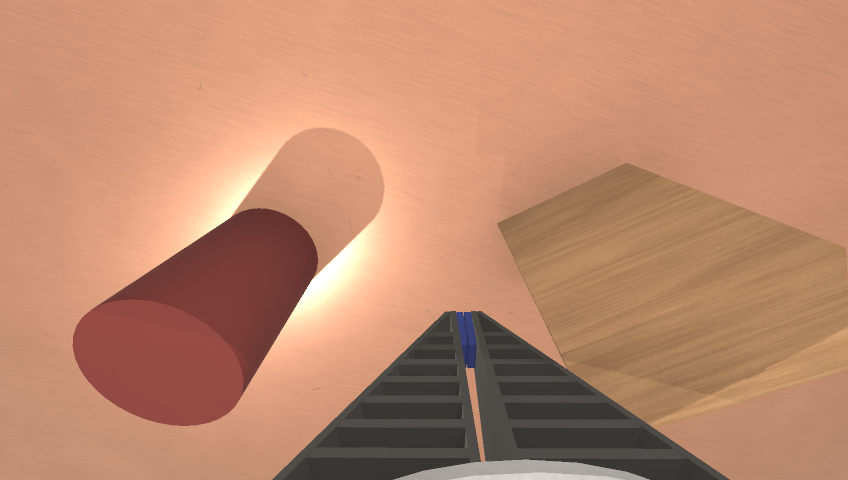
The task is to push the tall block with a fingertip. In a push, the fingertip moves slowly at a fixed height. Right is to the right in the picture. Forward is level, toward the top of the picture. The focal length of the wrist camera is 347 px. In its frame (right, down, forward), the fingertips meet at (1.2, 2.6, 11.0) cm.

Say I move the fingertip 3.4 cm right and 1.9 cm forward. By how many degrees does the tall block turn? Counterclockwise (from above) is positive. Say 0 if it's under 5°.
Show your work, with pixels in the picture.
The push goes from (462, 323) to (582, 271).
In the picture, it goes mostly right.
The center of mass is at (617, 272). Projected to the push's height, it's at (637, 292).
The push's line passes above the center of mass.
Pushing right, above the center of mass, turns it clockwise.
Answer: -31

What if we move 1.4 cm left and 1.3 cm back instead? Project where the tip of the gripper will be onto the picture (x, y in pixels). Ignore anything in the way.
(418, 355)

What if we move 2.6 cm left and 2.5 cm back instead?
(383, 381)

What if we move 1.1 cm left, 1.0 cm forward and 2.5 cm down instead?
(429, 259)

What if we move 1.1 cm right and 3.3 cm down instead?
(483, 272)

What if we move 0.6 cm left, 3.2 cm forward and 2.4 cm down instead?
(444, 202)

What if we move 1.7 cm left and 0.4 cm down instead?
(409, 314)

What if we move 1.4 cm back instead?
(461, 358)
